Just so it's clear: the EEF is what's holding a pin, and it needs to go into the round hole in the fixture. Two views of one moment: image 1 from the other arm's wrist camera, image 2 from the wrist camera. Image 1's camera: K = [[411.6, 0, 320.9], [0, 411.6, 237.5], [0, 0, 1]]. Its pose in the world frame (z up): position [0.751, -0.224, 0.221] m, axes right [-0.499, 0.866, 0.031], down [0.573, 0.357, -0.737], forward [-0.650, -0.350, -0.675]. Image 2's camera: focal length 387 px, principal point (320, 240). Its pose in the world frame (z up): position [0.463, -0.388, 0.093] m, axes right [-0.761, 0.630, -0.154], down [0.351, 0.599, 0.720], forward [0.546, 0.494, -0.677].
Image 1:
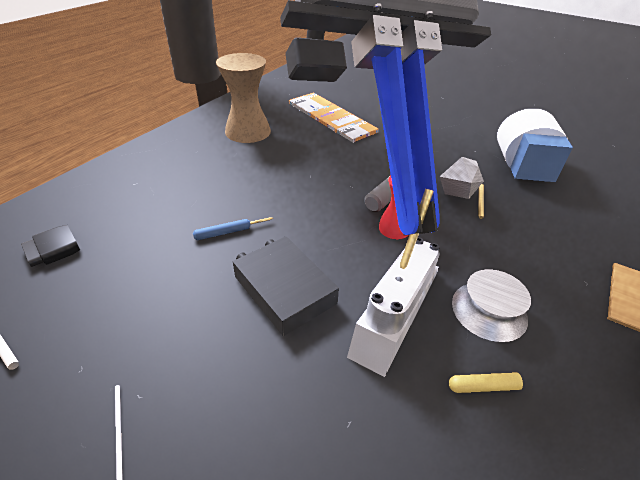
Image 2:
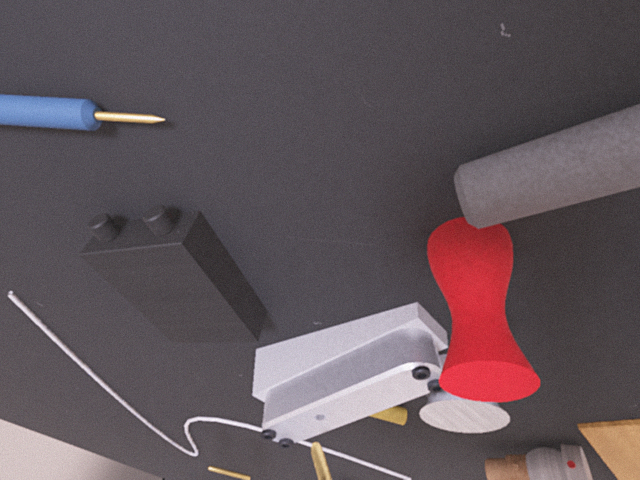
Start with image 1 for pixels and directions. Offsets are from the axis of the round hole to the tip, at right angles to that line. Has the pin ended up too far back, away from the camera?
No

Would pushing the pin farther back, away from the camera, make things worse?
No

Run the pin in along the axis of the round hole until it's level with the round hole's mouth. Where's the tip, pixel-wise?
(398, 281)

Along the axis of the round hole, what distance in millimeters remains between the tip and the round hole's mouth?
10 mm

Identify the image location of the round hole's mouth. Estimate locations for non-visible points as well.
(399, 279)

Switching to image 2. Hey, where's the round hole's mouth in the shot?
(320, 417)

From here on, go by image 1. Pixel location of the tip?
(402, 268)

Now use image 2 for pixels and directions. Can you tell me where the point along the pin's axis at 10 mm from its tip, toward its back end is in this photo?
(321, 467)

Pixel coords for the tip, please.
(315, 445)

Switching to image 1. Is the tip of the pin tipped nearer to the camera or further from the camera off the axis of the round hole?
nearer

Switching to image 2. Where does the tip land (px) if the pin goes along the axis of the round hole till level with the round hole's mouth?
(315, 420)

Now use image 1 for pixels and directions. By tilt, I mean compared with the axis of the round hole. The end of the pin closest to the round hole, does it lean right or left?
It leans left.

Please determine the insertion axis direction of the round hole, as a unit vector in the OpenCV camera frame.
[-0.13, 0.84, 0.53]

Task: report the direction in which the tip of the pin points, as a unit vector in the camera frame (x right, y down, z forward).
[-0.28, 0.94, 0.21]

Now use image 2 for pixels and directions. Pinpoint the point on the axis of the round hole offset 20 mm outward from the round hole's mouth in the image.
(320, 468)

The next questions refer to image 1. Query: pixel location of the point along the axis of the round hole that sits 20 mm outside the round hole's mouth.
(407, 252)

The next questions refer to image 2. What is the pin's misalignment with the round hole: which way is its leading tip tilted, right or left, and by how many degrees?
Left, 15.1 degrees
